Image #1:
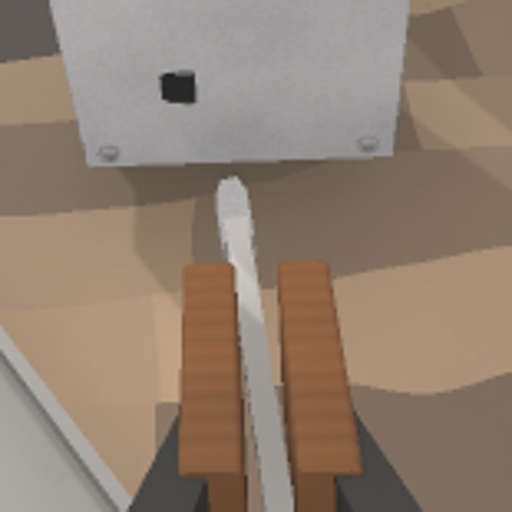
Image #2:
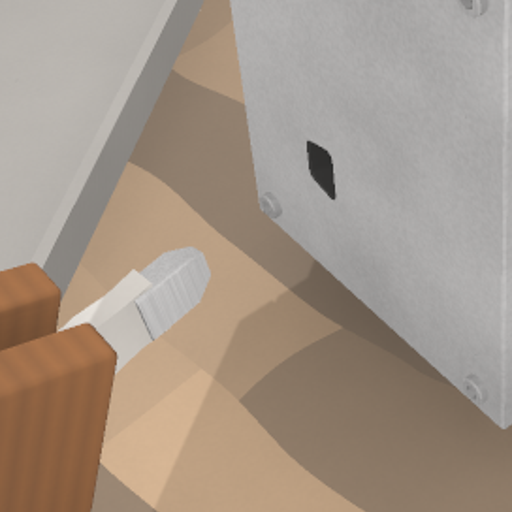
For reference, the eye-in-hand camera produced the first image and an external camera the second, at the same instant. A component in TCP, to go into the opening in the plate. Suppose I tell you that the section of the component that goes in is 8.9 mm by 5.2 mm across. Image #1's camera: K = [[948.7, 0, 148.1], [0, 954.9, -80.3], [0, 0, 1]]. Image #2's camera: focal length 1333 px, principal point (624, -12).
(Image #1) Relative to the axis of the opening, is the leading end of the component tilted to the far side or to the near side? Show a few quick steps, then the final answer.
Leading end at (229, 185)
30 mm back along its center line: (257, 373)
If it were straight, that would be at (236, 364)
The difference has a component of 11.4 px to the far side
At about 3.14 px/mm, that's 11.4 / 3.14 = 3.6 mm
Its back end leans asin(3.6 / 30) = 7° that way, so its leading end points to the near side
Answer: near side
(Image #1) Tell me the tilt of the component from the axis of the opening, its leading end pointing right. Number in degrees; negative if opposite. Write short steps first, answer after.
Leading end at (229, 185)
30 mm back along its center line: (257, 373)
If it were straight, that would be at (236, 364)
The difference has a component of 21.9 px right
At about 6.87 px/mm, that's 21.9 / 6.87 = 3.2 mm
Its back end leans asin(3.2 / 30) = 6° that way, so its leading end points left
Answer: -6
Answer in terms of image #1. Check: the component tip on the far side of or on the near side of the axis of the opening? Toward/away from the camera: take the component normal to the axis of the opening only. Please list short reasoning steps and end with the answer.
Image #1: leading end at (229, 185), opening at (178, 87)
Image #2: leading end at (200, 259), opening at (320, 168)
Let g be the gap along the axis, d the offset away from image #1's camera, and s the offset to the right in image #1
s ≈ 8.9 mm
In image #1 it looks 16.0 mm out along the axis: 0.77 g + 0.64 d - 0.02 s = 16.0
In image #2 it looks 2.6 mm across the axis (down is positive): 0.63 d + 0.78 s = 2.6
Solving: g = 26.7 mm, d = -6.9 mm
Answer: near side
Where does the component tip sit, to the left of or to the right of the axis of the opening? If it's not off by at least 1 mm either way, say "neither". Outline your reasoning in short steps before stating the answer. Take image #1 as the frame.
Leading end at (229, 185), opening at (178, 87)
Gap along the axis ≈ 26.7 mm
Pushed straight in, it lands at (223, 63)
Its miss has a component of 46.2 px right
Scale that way ≈ 5.19 px/mm
Offset = 46.2 / 5.19 = 8.9 mm
Answer: right
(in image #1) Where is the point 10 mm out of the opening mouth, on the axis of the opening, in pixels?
(177, 129)
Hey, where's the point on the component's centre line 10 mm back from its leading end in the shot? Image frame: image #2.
(141, 307)
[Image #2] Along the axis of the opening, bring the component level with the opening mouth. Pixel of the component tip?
(354, 168)
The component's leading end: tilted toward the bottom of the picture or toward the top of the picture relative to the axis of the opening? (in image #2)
up
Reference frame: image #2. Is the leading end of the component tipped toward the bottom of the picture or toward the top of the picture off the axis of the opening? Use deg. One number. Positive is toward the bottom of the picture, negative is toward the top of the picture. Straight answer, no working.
-9
